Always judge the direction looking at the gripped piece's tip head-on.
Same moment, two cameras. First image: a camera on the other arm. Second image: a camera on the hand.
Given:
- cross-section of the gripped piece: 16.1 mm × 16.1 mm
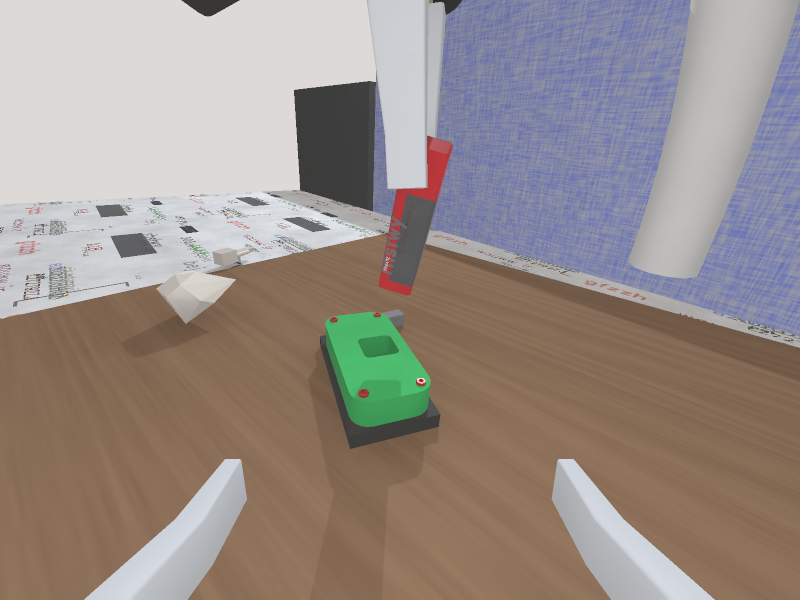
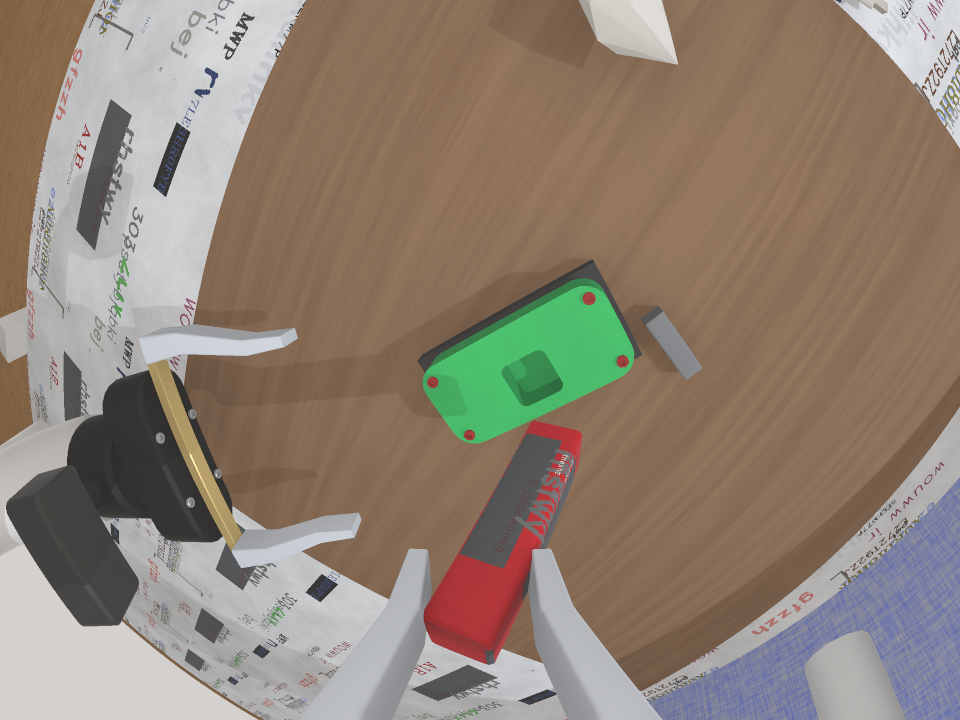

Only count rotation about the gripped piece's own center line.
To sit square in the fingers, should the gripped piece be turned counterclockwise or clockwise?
counterclockwise
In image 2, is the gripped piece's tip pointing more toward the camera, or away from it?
away
